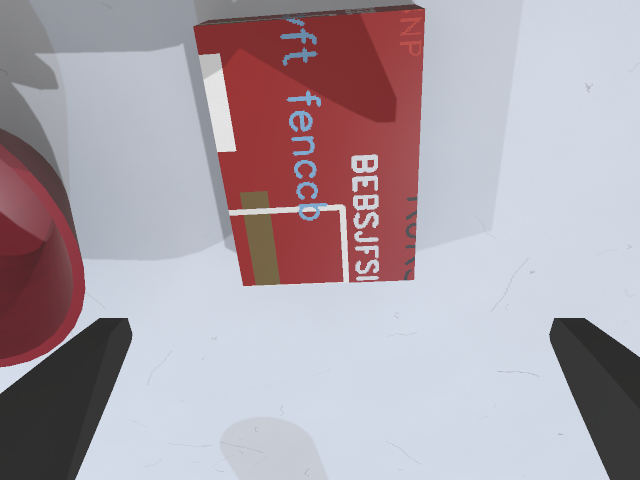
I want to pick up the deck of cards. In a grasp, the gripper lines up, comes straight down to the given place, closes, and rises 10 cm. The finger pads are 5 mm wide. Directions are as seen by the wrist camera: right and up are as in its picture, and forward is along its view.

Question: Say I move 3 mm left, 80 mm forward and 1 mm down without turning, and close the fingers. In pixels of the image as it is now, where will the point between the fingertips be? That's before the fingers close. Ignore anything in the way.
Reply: [321, 289]

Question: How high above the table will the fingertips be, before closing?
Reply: 7 mm

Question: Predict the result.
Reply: The fingers miss it, and close on air.

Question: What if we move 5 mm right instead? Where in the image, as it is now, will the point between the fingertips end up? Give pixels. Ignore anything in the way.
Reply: [363, 326]

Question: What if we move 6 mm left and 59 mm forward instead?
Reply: [313, 291]

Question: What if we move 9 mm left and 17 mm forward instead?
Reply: [296, 312]

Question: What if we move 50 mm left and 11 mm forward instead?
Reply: [106, 316]

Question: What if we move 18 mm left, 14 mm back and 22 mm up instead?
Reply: [231, 206]

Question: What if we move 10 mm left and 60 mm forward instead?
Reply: [298, 291]
